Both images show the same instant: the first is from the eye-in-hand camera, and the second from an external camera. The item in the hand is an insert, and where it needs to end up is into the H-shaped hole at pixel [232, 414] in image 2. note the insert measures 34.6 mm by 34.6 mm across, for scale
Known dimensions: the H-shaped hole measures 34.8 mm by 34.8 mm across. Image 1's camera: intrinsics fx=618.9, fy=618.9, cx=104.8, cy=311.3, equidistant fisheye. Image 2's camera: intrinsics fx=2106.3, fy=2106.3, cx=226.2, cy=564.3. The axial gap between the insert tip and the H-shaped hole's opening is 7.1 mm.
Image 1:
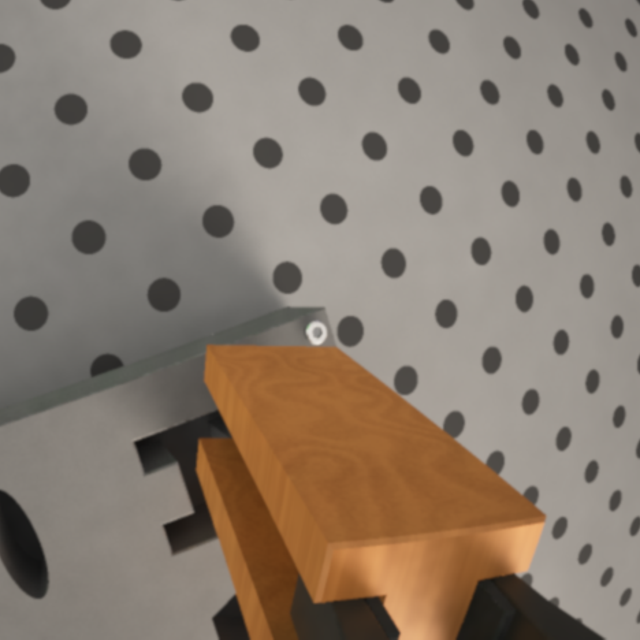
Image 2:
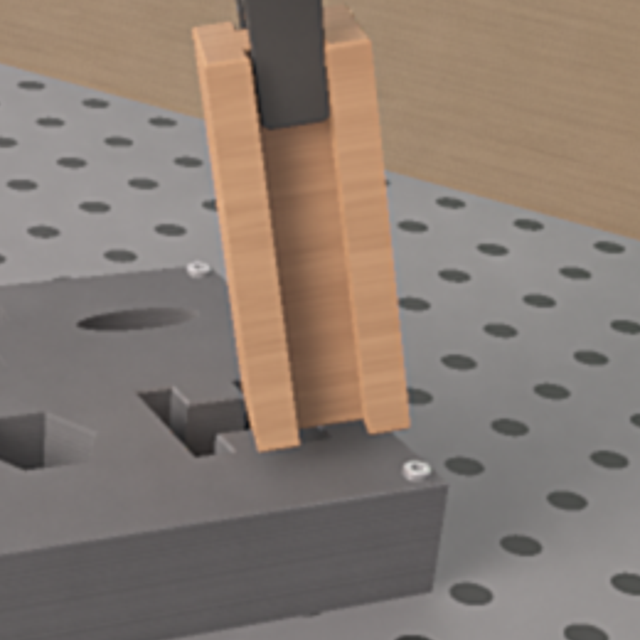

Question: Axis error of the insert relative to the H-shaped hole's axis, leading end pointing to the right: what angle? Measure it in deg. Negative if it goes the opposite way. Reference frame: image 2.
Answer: 12.6

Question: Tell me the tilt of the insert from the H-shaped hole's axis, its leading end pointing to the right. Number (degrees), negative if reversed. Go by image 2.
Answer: 12.6

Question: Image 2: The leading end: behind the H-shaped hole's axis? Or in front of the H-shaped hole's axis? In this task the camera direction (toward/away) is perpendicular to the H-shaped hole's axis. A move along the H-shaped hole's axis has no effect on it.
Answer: in front

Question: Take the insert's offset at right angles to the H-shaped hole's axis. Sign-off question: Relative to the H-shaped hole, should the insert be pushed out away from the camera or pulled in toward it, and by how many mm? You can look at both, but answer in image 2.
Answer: Out away from the camera, 8 mm

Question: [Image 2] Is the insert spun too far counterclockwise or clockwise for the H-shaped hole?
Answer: Clockwise

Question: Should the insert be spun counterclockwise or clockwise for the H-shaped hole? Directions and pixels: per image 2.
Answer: Counterclockwise

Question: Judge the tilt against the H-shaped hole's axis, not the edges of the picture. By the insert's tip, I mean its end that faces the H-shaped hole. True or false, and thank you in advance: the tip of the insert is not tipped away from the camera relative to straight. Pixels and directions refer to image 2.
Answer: True
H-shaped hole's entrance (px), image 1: (213, 477)
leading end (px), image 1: (266, 409)
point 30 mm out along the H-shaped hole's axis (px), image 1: (247, 512)
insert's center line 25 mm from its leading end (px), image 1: (294, 449)
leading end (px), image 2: (324, 412)
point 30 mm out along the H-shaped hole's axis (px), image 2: (243, 297)
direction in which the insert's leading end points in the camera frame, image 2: [0.13, 0.88, 0.46]
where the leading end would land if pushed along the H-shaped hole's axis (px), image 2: (321, 439)
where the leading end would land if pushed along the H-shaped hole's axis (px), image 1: (257, 404)
